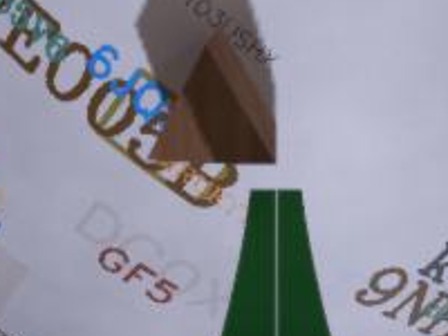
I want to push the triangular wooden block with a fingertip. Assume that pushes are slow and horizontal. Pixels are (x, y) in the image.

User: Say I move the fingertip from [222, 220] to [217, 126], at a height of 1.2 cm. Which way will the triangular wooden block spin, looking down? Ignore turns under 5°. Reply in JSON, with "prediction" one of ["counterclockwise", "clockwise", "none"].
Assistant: {"prediction": "none"}
